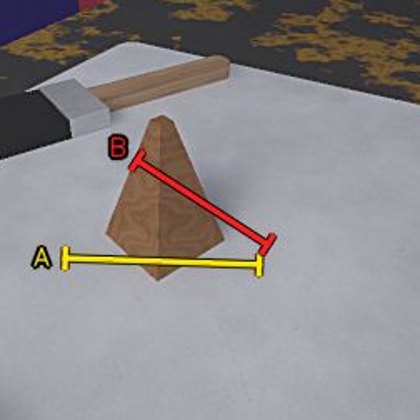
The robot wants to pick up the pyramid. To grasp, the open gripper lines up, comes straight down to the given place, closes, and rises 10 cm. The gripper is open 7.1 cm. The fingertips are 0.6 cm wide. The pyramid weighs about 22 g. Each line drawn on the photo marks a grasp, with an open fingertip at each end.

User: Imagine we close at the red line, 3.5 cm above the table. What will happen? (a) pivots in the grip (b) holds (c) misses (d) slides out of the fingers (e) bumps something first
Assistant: b
